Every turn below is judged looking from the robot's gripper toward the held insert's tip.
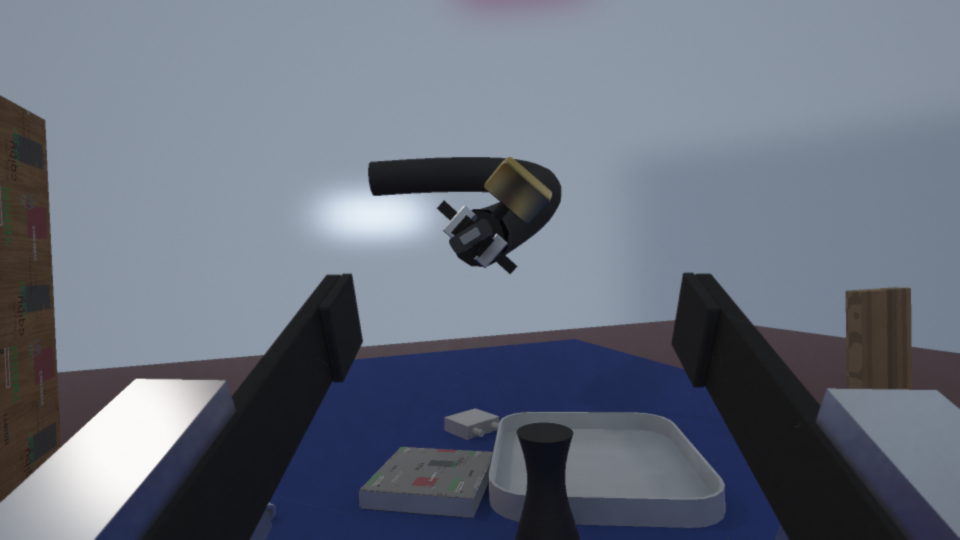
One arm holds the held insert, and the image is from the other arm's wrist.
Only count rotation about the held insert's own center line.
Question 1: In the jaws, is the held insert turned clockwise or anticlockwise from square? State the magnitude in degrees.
17° anticlockwise
